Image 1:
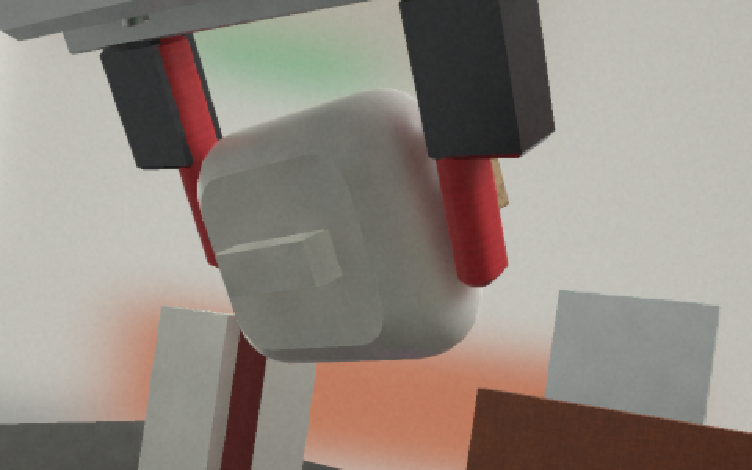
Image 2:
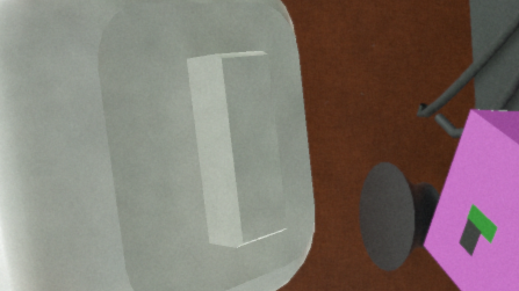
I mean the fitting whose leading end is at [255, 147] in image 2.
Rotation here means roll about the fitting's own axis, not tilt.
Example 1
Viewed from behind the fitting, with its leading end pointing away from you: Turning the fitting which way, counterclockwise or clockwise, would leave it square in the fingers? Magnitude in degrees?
Counterclockwise, 9°
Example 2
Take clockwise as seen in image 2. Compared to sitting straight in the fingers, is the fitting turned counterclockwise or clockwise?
Counterclockwise
